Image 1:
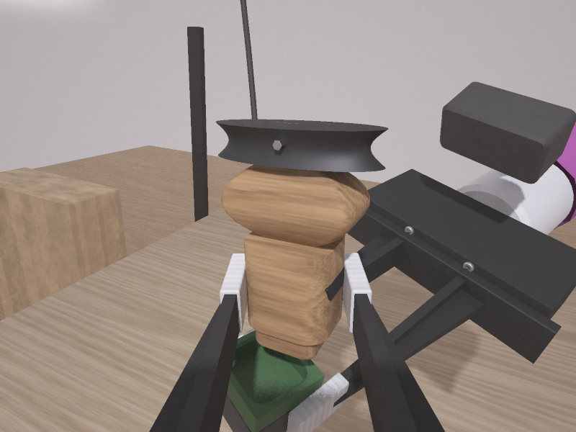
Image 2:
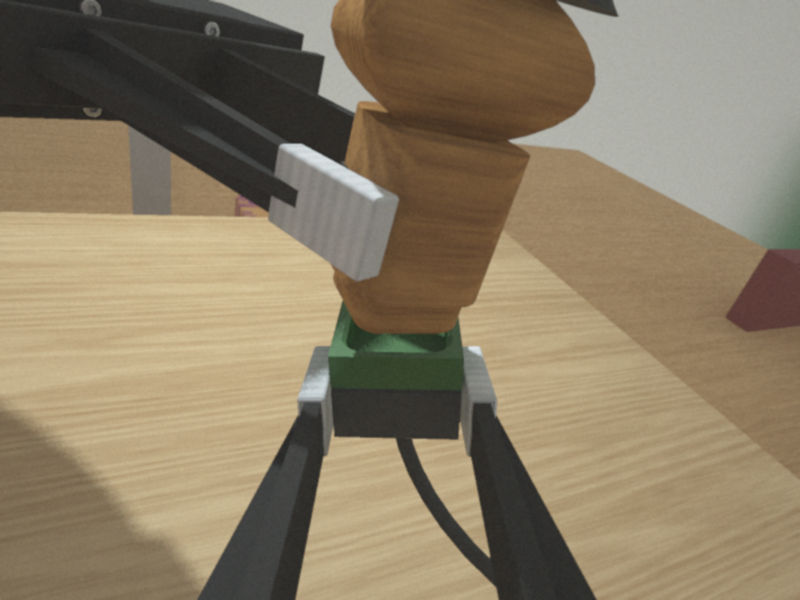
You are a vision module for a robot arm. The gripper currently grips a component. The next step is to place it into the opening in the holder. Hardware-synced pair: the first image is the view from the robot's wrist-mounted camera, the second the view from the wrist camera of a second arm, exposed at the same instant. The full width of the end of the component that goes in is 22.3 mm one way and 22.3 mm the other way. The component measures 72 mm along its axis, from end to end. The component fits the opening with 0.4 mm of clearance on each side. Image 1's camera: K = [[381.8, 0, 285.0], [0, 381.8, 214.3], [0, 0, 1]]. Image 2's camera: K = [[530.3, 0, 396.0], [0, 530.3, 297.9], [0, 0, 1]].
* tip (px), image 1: (295, 334)
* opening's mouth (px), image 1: (267, 363)
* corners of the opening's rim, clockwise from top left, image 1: (222, 354), (274, 328), (313, 373), (259, 407)
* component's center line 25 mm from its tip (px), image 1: (295, 270)
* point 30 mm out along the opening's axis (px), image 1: (279, 302)
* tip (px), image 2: (391, 304)
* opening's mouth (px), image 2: (397, 322)
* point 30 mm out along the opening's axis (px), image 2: (397, 199)
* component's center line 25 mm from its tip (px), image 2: (424, 192)
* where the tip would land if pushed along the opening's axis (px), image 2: (392, 345)
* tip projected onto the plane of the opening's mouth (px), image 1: (290, 353)
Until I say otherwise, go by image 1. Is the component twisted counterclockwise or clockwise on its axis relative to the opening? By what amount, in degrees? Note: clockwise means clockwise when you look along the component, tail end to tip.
counterclockwise, 24°
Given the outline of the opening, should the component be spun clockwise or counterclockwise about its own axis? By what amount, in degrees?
clockwise, 24°
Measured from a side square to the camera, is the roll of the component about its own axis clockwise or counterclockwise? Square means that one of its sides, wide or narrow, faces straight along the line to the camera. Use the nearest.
clockwise
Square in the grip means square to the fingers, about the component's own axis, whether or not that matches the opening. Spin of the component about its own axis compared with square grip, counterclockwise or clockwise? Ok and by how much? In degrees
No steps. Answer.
clockwise, 26°
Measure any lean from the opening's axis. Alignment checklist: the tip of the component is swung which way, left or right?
right
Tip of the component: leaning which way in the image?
Right
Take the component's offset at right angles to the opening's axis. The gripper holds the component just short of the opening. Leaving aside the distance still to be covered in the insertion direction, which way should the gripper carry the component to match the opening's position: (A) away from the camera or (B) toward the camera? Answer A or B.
B
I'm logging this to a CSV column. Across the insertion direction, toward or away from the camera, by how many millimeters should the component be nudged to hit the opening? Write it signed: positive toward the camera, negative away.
6.7
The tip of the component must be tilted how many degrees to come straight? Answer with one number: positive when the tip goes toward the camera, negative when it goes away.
-10°
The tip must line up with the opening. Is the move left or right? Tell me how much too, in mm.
left, 7.4 mm
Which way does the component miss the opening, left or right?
right
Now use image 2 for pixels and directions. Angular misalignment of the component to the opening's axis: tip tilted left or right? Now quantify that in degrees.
left, 15°
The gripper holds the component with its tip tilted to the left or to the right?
The tip is tilted to the left.
